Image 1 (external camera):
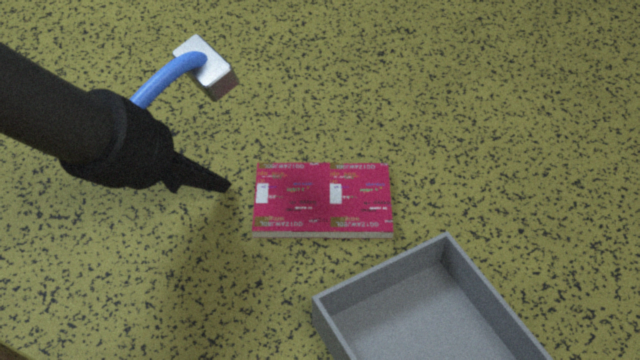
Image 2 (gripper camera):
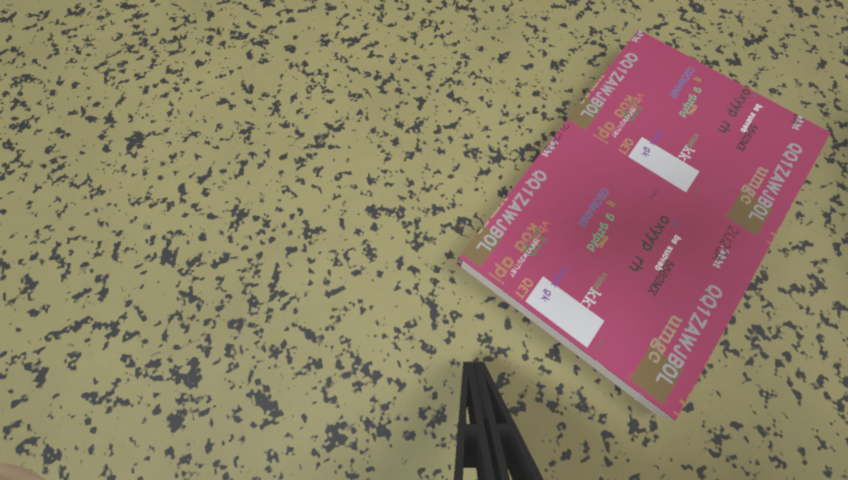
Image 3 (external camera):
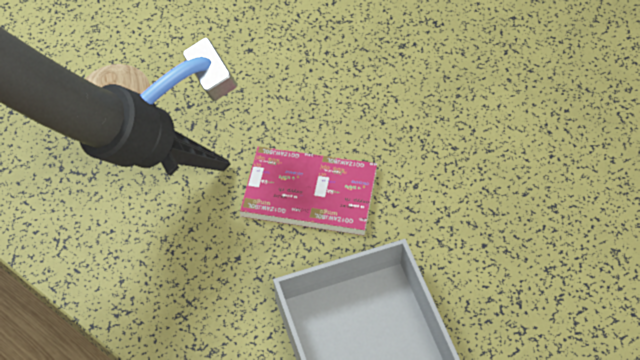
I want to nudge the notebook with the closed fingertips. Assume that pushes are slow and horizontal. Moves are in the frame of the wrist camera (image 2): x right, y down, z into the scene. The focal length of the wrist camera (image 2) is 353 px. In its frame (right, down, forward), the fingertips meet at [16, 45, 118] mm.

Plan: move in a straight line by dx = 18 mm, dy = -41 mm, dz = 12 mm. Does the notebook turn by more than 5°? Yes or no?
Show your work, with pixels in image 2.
The push goes from [472, 376] to [518, 252].
In image 2, it goes mostly up.
The center of mass is at [645, 197].
The push's line passes left of the center of mass.
Pushing up, left of the center of mass, turns it clockwise.
Answer: Yes

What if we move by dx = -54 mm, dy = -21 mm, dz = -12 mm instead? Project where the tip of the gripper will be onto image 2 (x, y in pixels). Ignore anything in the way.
[299, 320]

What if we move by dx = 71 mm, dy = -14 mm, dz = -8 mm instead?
[704, 342]

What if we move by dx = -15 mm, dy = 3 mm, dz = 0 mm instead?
[426, 384]

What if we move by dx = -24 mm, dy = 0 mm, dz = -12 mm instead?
[399, 391]

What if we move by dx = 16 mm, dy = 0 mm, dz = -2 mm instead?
[523, 378]
